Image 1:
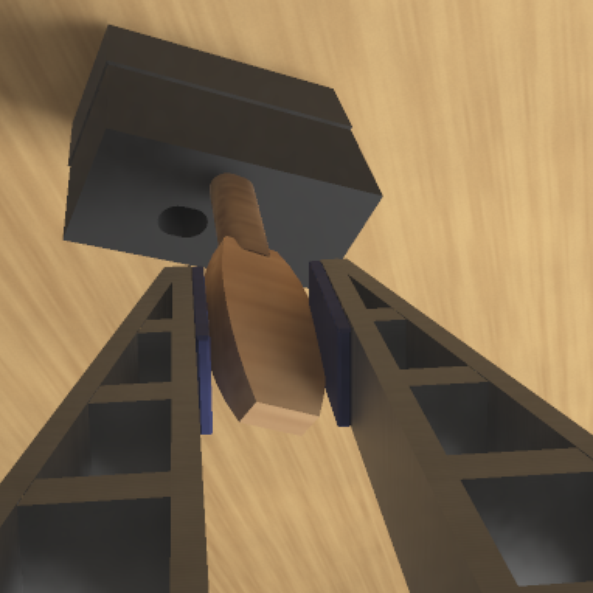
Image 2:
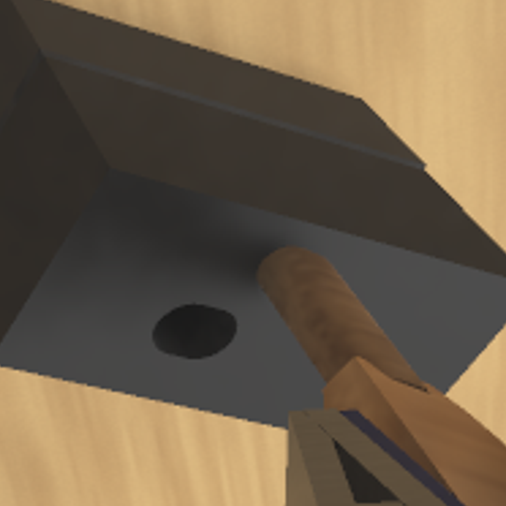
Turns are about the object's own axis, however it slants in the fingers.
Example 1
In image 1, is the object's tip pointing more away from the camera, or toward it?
Away
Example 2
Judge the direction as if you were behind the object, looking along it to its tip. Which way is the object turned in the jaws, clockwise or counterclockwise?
Clockwise
